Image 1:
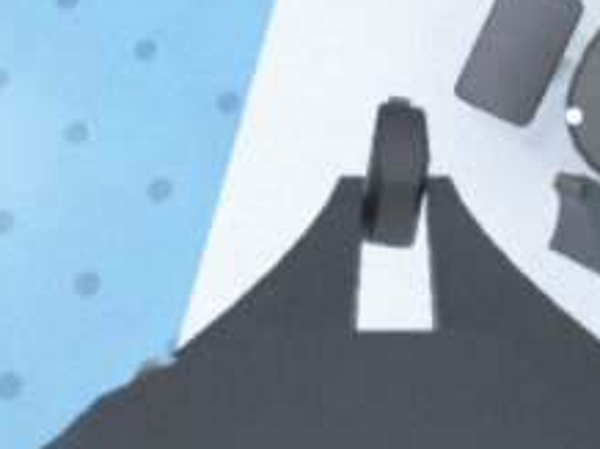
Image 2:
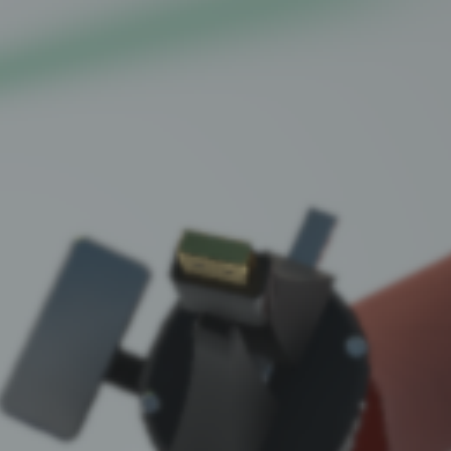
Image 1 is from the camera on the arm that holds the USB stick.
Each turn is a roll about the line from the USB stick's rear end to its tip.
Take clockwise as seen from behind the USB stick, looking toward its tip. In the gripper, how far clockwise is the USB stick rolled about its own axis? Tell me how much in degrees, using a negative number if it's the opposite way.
9
